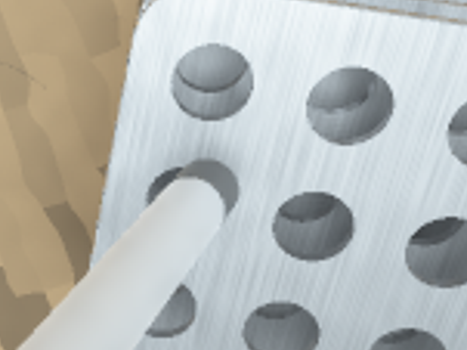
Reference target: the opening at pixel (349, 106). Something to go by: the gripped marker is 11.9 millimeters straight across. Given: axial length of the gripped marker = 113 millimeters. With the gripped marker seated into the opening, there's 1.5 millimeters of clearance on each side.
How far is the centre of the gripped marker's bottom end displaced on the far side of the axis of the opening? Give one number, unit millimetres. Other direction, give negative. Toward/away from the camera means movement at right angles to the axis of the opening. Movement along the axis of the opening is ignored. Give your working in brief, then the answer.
Leading end at (209, 186), opening at (349, 106)
Gap along the axis ≈ 2.9 mm
Pushed straight in, it lands at (209, 180)
Its miss has a component of 44.7 px further from the camera
Scale that way ≈ 4.99 px/mm
Offset = 44.7 / 4.99 = 9.0 mm
Final answer: 9.0
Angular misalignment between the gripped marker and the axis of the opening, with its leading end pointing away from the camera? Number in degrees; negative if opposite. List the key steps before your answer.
Leading end at (209, 186)
50 mm back along its center line: (113, 305)
If it were straight, that would be at (211, 324)
The difference has a component of 26.5 px nearer to the camera
At about 6.17 px/mm, that's 26.5 / 6.17 = 4.3 mm
Its rear end leans asin(4.3 / 50) = 5° that way, so its leading end points further from the camera
Final answer: 5
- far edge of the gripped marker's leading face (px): (214, 210)
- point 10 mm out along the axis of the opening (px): (357, 124)
